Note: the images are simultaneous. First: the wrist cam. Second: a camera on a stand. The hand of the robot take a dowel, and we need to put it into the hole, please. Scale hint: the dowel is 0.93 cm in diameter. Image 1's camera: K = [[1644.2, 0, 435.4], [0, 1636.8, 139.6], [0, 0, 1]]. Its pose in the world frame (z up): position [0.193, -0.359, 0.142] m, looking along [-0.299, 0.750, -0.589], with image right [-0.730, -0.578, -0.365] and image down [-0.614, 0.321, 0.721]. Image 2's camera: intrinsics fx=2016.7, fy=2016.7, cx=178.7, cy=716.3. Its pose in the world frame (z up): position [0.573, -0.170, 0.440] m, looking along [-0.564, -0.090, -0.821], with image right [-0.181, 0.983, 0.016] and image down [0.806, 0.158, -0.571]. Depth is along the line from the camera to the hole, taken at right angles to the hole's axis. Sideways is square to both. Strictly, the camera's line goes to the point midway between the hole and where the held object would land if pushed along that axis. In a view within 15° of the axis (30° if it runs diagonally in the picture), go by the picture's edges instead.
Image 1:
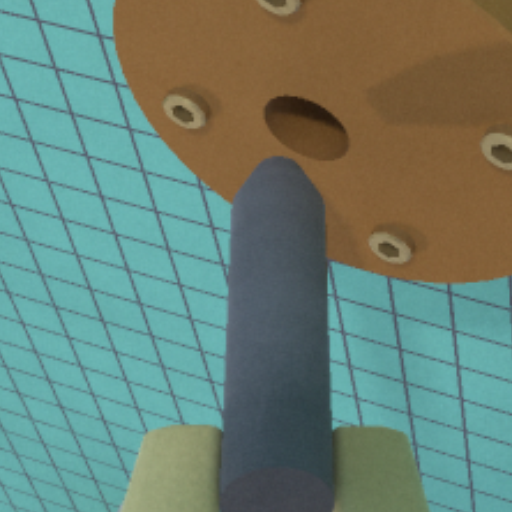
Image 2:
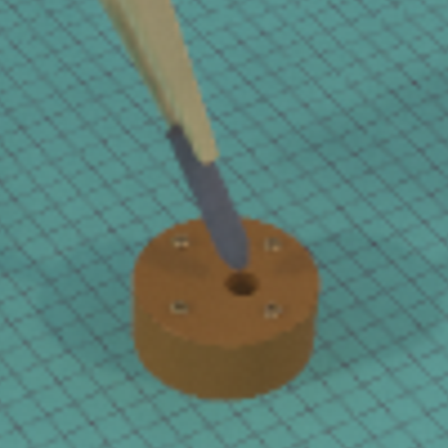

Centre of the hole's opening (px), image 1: (306, 128)
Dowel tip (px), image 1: (278, 175)
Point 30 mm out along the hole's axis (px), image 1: (174, 357)
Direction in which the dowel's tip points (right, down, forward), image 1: [-0.07, -0.61, 0.79]
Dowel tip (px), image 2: (241, 265)
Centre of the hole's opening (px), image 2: (242, 283)
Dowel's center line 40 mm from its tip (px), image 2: (186, 137)
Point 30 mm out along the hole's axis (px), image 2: (247, 200)
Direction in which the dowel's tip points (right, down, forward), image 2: [0.38, 0.72, 0.57]
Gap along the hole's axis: 0.71 cm
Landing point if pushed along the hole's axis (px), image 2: (240, 284)
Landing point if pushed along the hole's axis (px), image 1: (307, 125)
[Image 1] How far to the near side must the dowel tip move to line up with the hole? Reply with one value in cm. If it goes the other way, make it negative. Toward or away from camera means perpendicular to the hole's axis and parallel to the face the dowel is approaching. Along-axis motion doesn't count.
-0.07
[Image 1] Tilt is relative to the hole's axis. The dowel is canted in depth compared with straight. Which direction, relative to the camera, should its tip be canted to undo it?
Toward the camera
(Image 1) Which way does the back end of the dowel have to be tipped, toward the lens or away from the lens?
Away from the lens
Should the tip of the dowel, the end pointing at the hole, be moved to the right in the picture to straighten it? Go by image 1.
Yes
